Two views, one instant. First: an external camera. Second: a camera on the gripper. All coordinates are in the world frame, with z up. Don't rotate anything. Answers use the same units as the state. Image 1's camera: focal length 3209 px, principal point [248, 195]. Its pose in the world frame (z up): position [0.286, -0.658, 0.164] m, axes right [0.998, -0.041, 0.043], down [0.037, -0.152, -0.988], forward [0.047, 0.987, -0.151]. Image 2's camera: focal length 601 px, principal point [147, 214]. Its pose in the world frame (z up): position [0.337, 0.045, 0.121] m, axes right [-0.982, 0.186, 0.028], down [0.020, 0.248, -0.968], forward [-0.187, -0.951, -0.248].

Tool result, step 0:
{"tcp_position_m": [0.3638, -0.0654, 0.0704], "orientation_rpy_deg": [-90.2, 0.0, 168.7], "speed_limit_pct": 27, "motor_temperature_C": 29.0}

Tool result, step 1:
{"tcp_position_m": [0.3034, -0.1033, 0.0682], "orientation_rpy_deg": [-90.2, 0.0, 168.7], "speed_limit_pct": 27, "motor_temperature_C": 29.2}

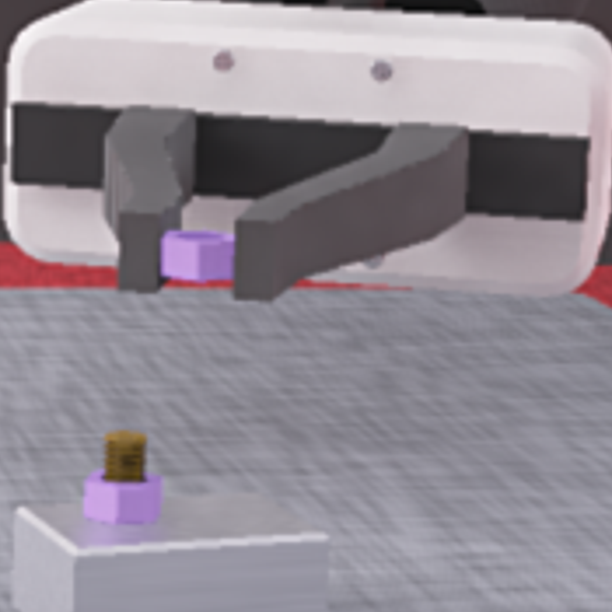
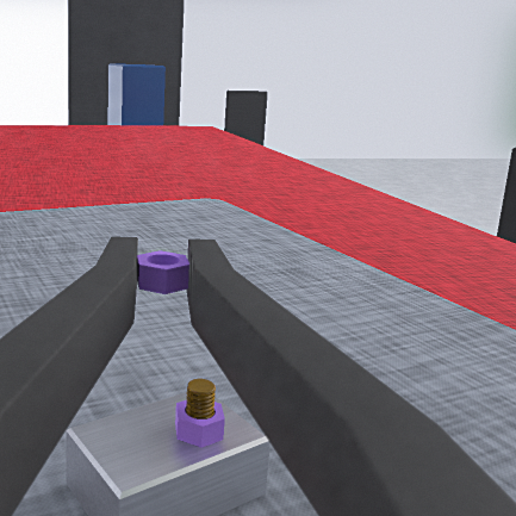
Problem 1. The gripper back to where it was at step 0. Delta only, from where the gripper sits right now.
[0.0604, 0.0379, 0.0022]
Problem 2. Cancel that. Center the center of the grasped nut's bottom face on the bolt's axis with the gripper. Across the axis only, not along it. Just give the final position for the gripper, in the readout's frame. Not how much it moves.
[0.2915, -0.1025, 0.0682]
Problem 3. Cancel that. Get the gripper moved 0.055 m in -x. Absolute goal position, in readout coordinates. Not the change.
[0.2484, -0.1033, 0.0682]
